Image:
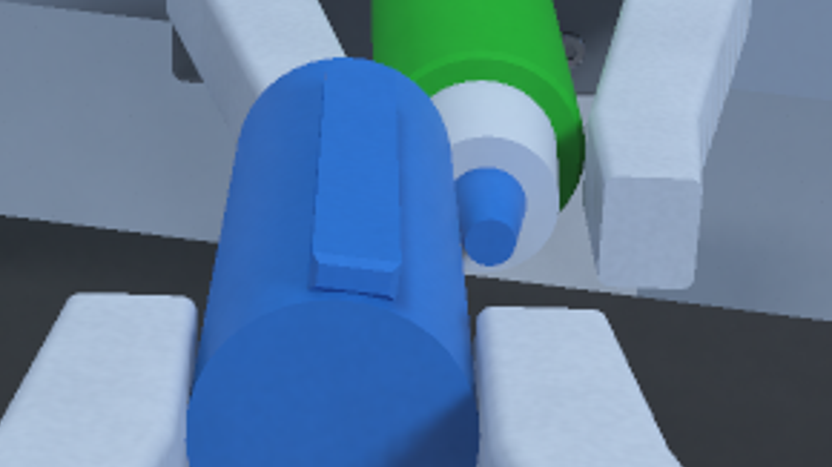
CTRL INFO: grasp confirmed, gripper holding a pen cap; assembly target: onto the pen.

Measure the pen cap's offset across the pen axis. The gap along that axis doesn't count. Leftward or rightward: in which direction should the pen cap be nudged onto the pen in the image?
Rightward
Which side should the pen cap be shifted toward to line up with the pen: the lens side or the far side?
the far side
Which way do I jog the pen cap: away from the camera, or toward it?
away
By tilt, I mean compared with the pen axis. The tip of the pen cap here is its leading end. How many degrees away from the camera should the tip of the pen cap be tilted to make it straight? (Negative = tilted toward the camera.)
-3.5°
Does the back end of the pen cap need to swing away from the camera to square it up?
Yes
